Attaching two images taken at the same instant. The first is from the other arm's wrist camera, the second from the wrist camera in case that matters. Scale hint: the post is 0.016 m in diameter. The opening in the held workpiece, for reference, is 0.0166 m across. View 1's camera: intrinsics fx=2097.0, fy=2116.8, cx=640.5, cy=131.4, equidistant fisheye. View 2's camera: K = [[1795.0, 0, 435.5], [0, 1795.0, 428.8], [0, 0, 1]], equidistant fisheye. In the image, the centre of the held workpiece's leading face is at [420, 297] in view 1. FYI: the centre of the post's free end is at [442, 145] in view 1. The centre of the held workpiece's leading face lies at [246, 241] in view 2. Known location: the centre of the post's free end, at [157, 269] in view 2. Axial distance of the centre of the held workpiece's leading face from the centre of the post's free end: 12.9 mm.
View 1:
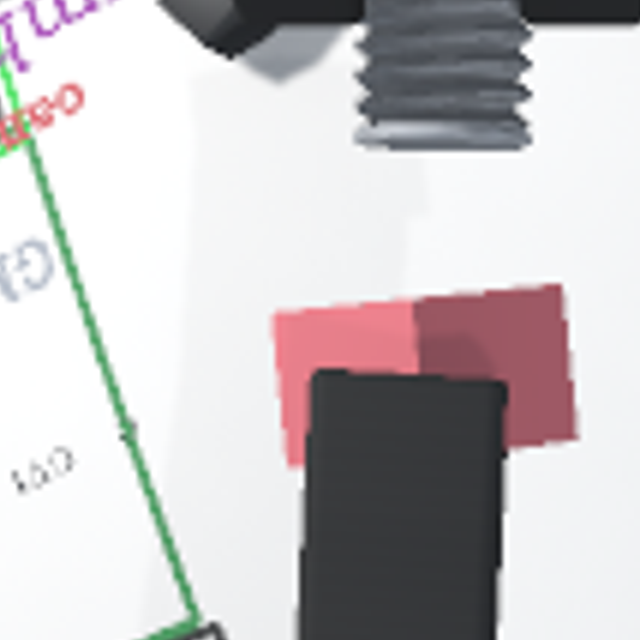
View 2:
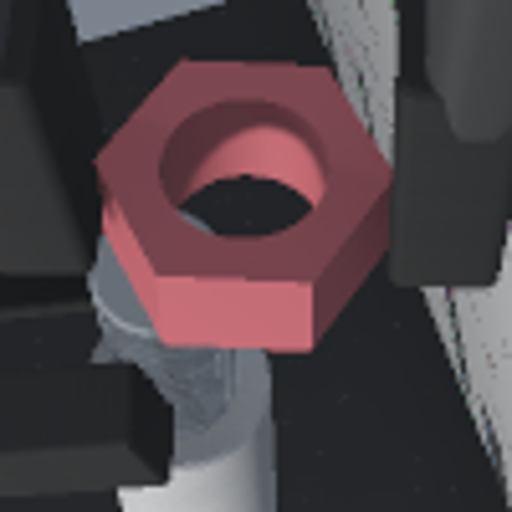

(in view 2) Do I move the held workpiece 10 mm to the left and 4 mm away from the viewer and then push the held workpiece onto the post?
No. Tilt the held workpiece's tail end 6° toward the viewer, pivoting on its leading end. Then make that move, and slide it straight on.
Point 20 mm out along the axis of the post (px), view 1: [438, 381]
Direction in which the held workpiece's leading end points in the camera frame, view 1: [-0.10, -0.99, 0.07]
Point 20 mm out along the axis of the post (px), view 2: [143, 186]
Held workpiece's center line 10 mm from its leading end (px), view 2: [244, 187]
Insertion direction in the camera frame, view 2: [-0.07, 0.33, 0.94]
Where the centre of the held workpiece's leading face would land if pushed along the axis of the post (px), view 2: [249, 291]
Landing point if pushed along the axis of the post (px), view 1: [422, 153]

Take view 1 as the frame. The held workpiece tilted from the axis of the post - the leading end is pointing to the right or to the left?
Left

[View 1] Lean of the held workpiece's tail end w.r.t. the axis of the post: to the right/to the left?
Right
